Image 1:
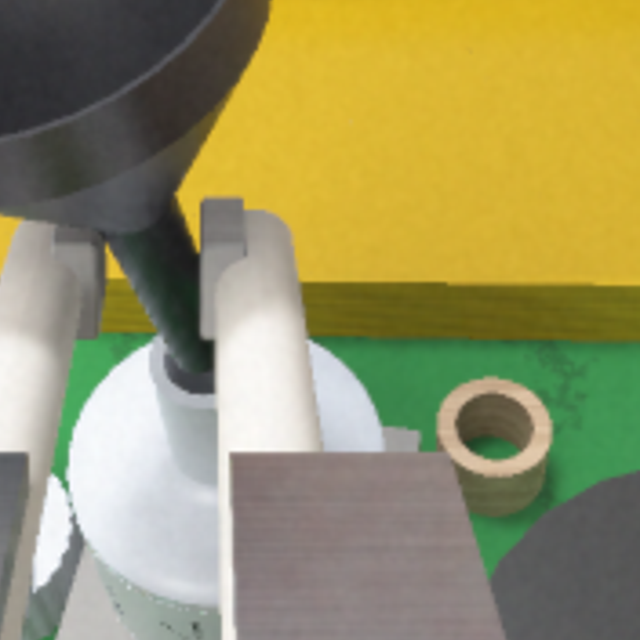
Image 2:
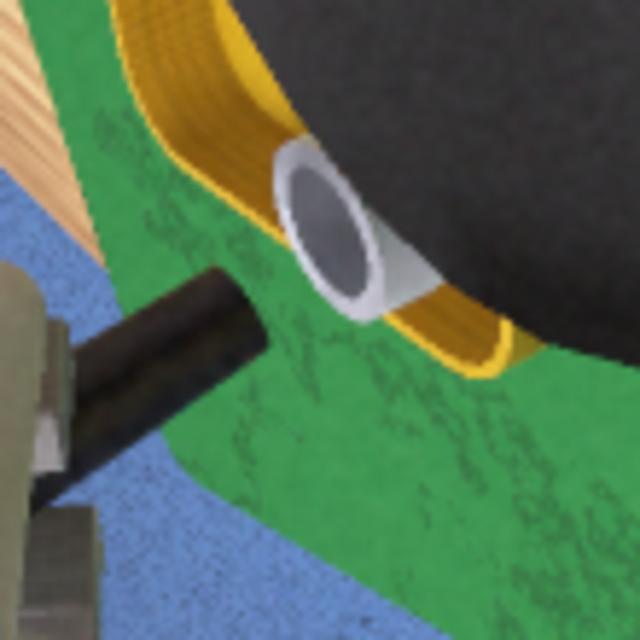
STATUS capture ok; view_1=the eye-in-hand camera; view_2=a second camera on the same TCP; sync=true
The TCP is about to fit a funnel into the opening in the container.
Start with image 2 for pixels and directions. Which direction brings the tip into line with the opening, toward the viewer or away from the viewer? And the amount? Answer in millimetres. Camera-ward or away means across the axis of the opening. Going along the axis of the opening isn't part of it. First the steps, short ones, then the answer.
Image 2: tip at (239, 308), opening at (327, 232)
Image 1: tip at (202, 347), opening at (205, 358)
Let g be the gap along the axis, d the offset away from image 2's camera, and s the offset downward in image 2
s ≈ 2.9 mm
In image 2 it looks 10.6 mm out along the axis: 0.92 g + 0.4 d = 10.6
In image 1 it looks 1.8 mm out along the axis: 0.55 g + 0.77 d - 0.32 s = 1.8
Solving: g = 14.5 mm, d = -6.8 mm
Answer: Away, 6.8 mm
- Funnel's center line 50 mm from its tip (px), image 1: (103, 143)
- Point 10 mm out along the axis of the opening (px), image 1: (199, 325)
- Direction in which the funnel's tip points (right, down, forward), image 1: [0.26, 0.62, 0.74]
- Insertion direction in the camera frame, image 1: [0.11, 0.64, 0.77]
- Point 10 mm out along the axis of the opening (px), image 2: (243, 272)
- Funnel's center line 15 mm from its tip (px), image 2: (109, 393)
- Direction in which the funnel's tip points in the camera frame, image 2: [0.82, -0.48, 0.31]
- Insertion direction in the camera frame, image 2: [0.86, -0.35, 0.37]
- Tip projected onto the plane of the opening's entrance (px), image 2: (365, 246)
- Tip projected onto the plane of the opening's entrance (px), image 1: (212, 394)
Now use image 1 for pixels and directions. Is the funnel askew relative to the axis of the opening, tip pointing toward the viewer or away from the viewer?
Toward
